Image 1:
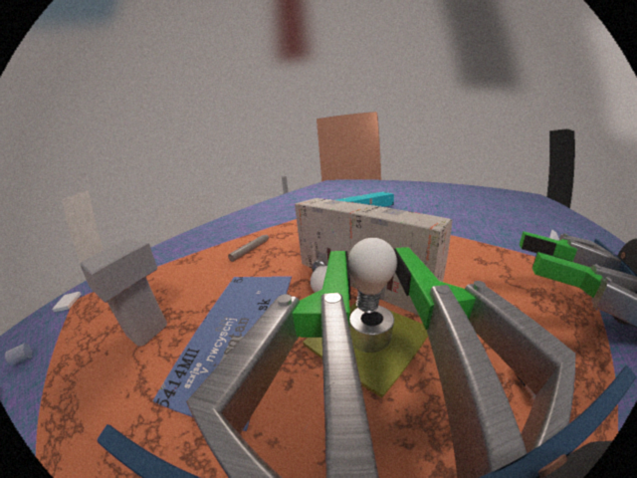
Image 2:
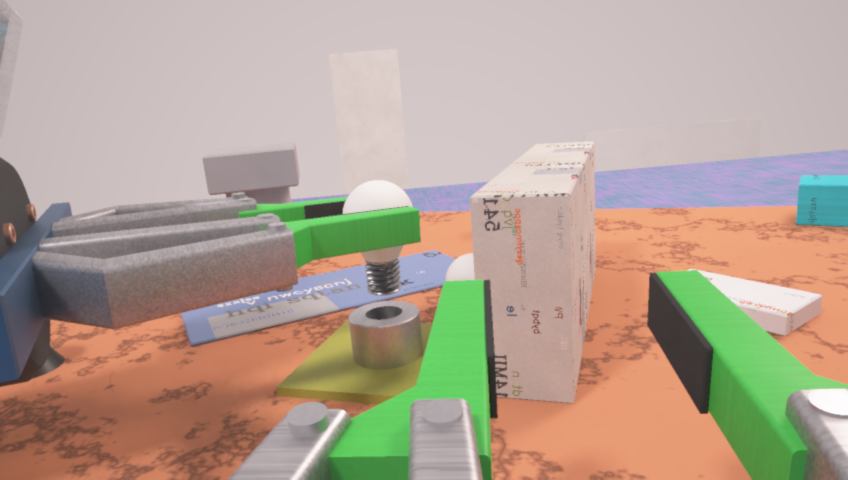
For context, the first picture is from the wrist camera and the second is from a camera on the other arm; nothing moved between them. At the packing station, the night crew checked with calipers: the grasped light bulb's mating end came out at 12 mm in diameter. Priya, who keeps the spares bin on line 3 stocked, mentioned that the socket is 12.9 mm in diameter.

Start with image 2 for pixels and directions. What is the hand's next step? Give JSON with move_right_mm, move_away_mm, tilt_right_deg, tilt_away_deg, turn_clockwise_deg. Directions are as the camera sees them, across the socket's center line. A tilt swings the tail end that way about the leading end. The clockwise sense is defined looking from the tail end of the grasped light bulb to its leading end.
{"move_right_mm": -0.9, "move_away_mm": -3.1, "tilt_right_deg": -1, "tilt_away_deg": 3, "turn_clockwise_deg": 0}
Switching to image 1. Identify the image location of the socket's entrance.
[372, 318]
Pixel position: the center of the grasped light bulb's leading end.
[367, 306]
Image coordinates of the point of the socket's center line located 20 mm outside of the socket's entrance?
[373, 288]
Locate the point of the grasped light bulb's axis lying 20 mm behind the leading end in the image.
[371, 273]
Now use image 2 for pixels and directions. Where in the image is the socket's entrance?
[383, 312]
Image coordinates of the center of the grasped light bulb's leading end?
[384, 289]
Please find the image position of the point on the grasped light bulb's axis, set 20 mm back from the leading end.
[379, 234]
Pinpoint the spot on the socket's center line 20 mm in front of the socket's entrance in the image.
[378, 256]
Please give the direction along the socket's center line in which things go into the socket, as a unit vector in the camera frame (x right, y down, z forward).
[0.08, 0.96, 0.25]
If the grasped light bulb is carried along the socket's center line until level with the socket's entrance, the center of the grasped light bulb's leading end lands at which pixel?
[386, 309]
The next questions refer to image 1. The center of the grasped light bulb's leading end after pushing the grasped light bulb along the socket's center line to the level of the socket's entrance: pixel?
[367, 316]
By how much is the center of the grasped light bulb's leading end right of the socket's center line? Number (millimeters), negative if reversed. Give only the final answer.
-2.8
